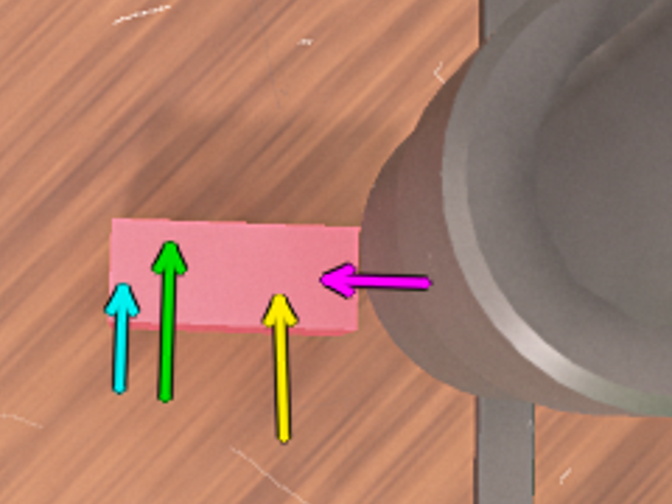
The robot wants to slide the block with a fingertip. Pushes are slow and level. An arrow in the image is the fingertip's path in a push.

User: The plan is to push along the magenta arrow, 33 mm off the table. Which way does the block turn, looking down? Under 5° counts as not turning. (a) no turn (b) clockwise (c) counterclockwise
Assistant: a
